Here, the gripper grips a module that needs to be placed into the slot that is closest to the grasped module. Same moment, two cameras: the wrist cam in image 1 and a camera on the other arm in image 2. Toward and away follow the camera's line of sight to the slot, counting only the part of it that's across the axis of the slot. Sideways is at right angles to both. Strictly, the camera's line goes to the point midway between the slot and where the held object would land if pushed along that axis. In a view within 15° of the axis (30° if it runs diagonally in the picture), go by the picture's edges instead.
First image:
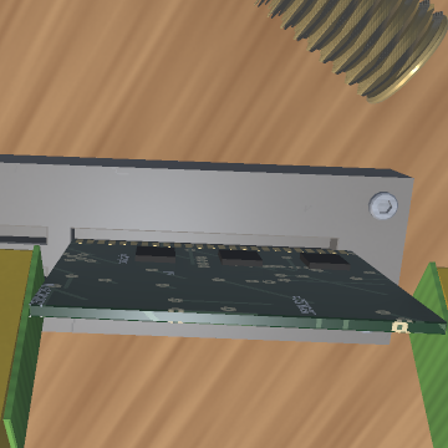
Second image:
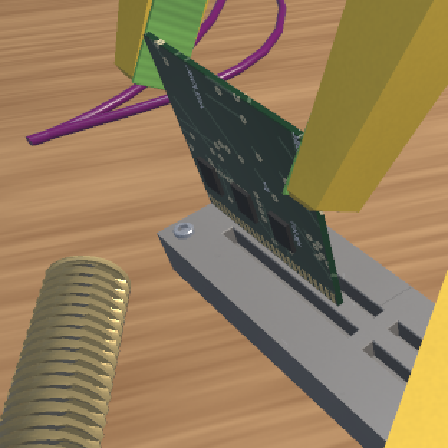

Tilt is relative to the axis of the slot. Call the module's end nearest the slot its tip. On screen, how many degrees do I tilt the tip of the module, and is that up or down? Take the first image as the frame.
2°, up

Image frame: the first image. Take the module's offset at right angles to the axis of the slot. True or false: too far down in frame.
False

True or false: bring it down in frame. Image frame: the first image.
True
